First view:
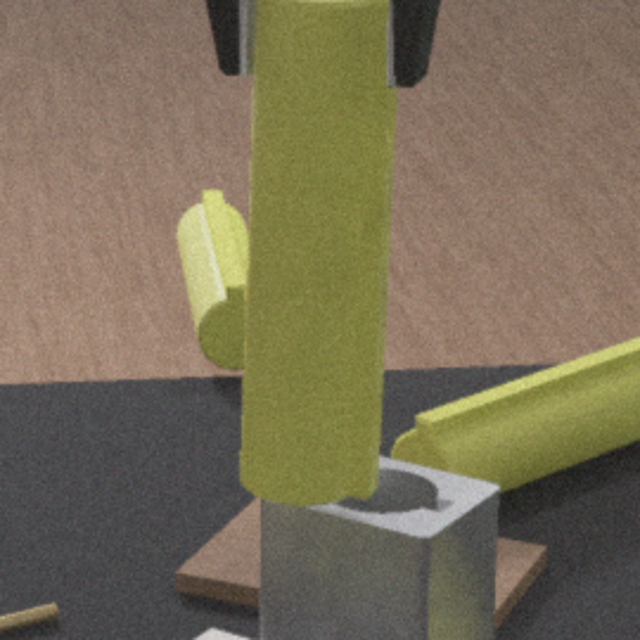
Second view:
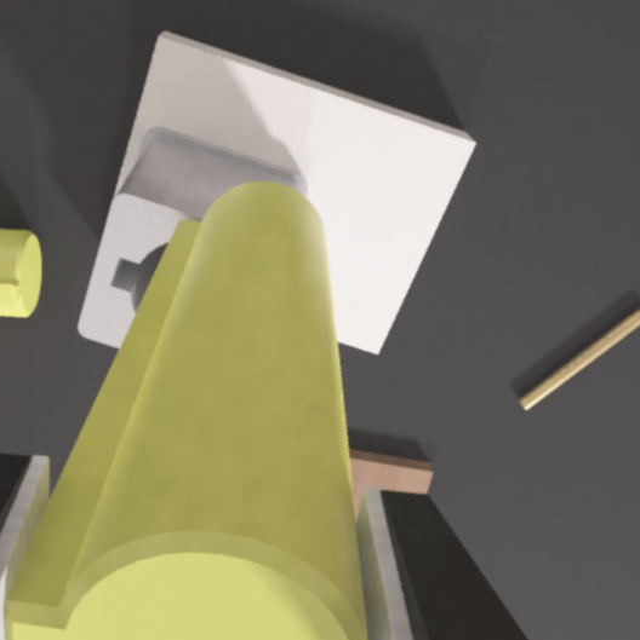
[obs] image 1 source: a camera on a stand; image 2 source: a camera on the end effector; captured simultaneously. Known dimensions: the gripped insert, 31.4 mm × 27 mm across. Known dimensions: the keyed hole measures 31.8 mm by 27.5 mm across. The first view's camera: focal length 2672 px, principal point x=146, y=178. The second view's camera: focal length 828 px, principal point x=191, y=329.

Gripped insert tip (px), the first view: x=298, y=484
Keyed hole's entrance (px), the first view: x=380, y=490
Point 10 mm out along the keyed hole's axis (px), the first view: x=380, y=450
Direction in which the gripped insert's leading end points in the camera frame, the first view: [-0.02, 0.95, 0.30]
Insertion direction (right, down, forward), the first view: [0.01, 0.96, 0.28]
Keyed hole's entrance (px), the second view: x=190, y=295
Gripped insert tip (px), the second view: x=262, y=242
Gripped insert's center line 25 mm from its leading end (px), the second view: x=256, y=283
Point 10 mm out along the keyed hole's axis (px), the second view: x=186, y=313
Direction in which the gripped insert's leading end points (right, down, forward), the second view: [0.12, -0.40, 0.91]
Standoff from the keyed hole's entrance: 6 mm
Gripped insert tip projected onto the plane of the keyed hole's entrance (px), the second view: x=262, y=233
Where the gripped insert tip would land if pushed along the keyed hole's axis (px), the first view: x=298, y=507
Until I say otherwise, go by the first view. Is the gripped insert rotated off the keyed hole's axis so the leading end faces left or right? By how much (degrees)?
1.5° left
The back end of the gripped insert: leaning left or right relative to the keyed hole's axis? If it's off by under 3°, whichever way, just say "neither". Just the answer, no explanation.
neither
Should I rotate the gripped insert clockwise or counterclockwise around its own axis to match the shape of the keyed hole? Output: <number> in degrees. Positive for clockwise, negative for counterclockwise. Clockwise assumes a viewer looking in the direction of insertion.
13.3
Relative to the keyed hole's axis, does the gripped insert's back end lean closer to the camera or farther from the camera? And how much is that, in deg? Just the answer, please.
1.4° closer
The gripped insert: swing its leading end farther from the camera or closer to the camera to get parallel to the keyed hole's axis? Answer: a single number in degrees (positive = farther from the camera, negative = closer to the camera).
-1.4
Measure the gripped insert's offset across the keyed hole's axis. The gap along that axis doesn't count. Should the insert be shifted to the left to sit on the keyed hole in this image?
No
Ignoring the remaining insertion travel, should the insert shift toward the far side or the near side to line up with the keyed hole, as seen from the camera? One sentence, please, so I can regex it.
It should shift toward the far side.
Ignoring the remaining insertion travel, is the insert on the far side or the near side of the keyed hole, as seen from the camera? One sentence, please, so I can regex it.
It is on the near side.
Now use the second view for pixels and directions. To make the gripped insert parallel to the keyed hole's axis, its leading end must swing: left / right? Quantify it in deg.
1.9° left
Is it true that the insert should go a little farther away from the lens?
Yes
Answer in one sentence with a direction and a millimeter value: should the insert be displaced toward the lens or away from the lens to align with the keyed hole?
It should be displaced 17 mm away from the lens.
